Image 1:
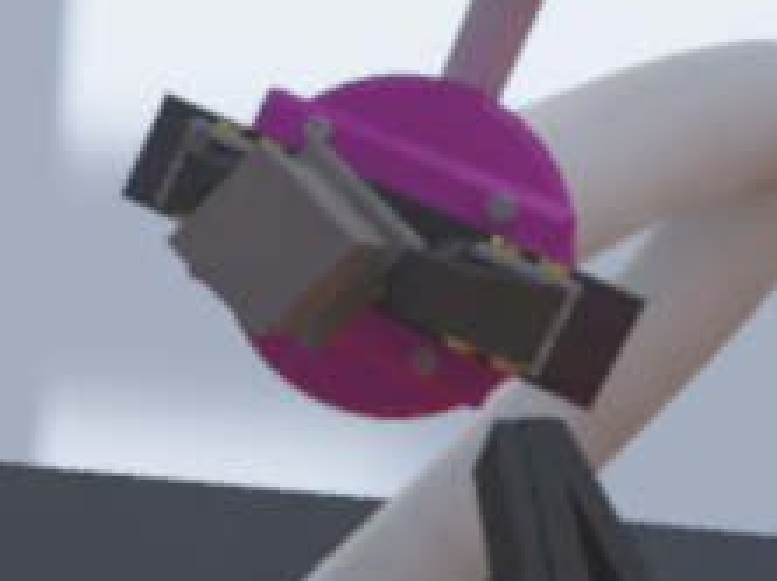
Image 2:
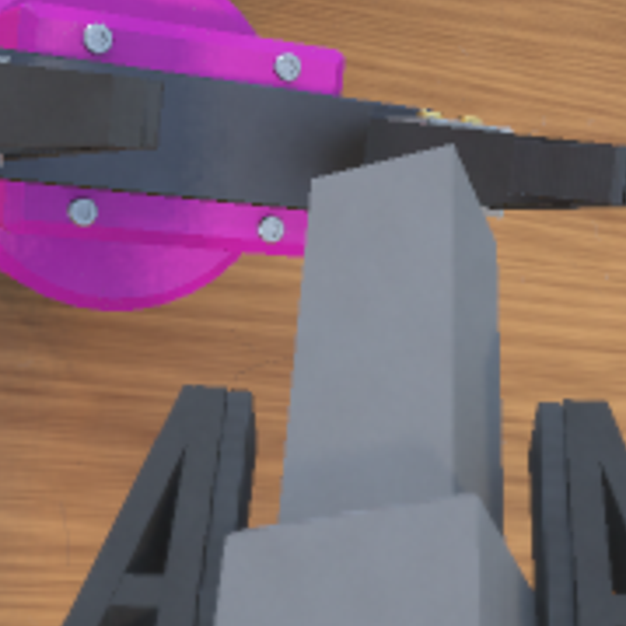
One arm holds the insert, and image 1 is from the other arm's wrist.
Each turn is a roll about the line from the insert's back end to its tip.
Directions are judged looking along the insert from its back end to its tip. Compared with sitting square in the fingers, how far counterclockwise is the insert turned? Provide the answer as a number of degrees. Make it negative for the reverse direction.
+21
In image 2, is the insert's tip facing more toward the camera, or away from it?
Away
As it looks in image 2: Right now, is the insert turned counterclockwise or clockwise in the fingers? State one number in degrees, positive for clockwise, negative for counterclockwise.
-21
